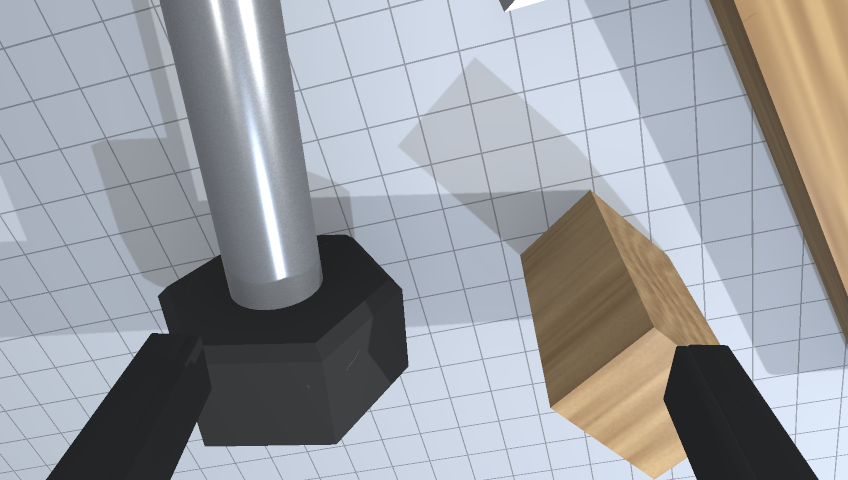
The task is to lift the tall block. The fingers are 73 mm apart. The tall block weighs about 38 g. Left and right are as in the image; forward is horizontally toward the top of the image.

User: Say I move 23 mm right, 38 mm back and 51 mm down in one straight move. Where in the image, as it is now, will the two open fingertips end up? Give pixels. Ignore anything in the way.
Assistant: (383, 347) and (669, 353)

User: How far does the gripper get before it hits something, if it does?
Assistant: About 34 mm

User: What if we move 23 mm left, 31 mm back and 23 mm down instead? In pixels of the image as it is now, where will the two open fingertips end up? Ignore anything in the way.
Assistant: (161, 404) and (501, 412)
